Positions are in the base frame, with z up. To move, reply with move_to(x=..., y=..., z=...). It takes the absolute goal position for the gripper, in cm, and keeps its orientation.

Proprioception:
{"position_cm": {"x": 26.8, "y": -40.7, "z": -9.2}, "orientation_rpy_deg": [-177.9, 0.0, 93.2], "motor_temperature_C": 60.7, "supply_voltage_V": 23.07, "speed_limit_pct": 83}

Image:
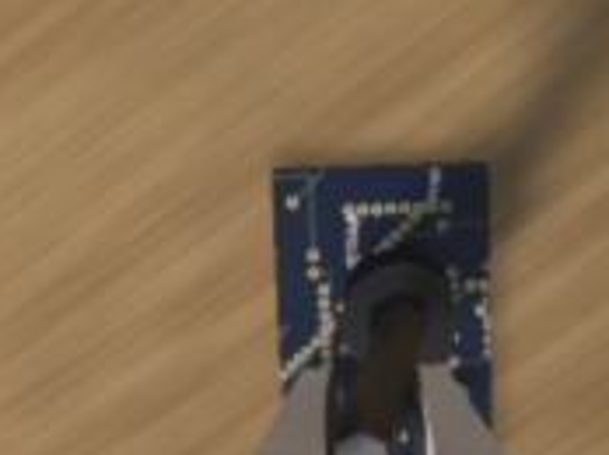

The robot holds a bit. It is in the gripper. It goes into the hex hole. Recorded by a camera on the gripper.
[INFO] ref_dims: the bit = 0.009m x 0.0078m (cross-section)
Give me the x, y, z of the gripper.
{"x": 26.8, "y": -40.7, "z": -9.2}
